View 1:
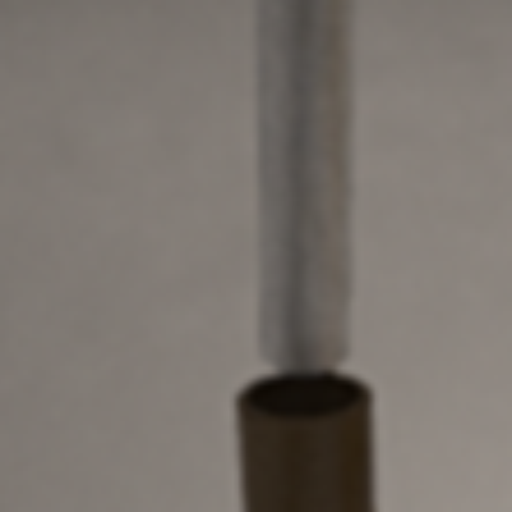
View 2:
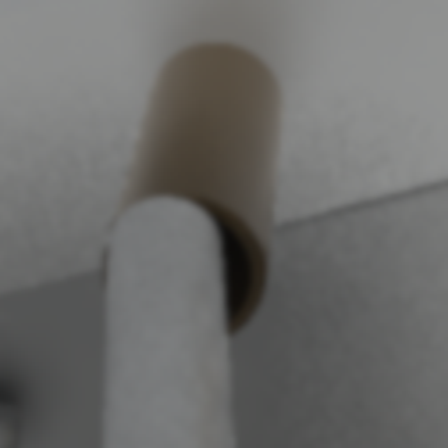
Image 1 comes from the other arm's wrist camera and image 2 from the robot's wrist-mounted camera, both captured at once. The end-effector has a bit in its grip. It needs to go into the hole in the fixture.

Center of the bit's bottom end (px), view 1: (304, 358)
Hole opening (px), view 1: (304, 394)
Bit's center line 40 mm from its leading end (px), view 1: (307, 30)
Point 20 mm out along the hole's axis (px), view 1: (297, 230)
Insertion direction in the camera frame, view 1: [0.02, 0.93, 0.36]
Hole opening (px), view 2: (184, 274)
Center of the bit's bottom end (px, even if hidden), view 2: (164, 242)
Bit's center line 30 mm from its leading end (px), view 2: (168, 412)
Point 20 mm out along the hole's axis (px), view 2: (167, 363)
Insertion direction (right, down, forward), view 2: [0.00, -0.35, 0.94]
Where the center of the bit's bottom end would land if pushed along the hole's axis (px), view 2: (166, 231)
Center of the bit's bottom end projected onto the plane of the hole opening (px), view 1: (305, 378)
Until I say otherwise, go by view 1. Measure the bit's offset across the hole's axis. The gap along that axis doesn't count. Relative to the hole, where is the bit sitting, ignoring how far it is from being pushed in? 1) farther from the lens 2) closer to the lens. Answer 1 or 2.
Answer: 1
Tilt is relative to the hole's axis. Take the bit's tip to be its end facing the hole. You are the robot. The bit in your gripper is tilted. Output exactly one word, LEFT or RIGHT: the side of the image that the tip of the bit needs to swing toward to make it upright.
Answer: RIGHT
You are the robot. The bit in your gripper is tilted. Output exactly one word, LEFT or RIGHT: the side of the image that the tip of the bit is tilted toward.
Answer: LEFT
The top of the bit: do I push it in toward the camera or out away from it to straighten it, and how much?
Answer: Out away from the camera, 7 degrees
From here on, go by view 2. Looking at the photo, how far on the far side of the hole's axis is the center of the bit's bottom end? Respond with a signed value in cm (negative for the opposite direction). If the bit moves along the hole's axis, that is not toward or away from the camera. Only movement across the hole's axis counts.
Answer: -0.40
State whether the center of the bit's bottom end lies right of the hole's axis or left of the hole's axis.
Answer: Left
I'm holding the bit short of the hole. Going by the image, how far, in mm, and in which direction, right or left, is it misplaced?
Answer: 2.5 mm, left
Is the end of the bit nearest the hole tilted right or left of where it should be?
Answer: left
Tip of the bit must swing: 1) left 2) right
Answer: 2
